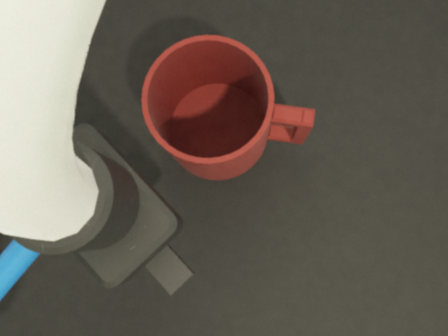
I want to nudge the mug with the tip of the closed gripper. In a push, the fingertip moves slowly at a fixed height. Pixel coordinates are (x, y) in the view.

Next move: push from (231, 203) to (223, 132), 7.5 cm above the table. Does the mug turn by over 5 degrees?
No
